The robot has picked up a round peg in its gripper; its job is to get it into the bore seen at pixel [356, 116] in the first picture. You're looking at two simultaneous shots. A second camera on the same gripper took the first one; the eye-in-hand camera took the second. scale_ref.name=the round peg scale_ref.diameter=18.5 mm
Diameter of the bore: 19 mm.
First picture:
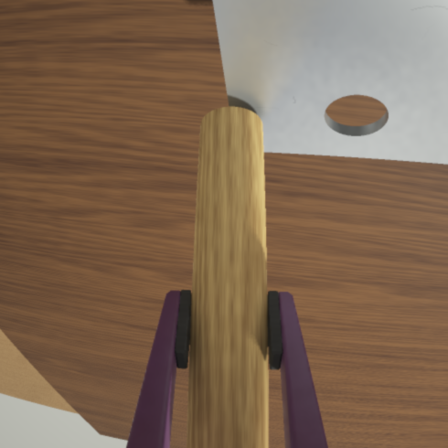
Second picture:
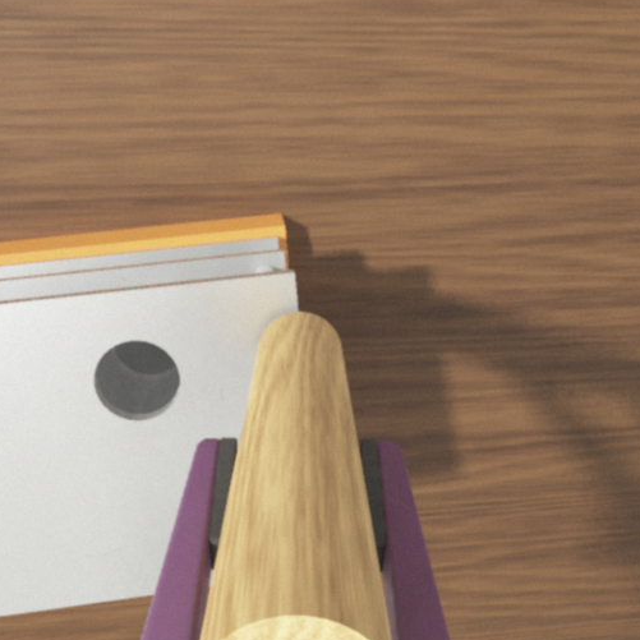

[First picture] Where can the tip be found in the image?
(231,126)
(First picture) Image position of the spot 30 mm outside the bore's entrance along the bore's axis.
(359,207)
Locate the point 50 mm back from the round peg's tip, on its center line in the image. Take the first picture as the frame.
(229,289)
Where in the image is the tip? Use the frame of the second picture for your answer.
(299,352)
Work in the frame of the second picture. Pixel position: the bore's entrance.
(137,381)
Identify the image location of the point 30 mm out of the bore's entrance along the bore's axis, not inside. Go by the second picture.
(119,436)
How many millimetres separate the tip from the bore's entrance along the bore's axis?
3 mm
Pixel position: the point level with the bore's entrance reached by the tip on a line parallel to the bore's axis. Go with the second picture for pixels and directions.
(298,347)
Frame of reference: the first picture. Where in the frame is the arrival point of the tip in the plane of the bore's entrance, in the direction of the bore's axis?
(233,117)
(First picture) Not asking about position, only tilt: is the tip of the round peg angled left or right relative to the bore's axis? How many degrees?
left, 6.1 degrees
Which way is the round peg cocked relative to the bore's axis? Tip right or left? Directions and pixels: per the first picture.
left
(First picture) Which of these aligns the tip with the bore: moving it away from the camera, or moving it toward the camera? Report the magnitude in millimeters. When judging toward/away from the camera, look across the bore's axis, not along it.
toward, 4 mm
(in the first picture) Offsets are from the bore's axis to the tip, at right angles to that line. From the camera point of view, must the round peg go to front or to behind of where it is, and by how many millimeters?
To front, 4 mm
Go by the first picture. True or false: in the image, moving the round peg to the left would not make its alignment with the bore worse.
False
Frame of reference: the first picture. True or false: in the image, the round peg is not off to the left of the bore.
False
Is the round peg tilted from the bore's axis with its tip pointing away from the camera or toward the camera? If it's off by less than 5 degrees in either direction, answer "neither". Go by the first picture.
neither
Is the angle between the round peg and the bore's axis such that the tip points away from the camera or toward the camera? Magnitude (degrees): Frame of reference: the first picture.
toward, 0.5 degrees
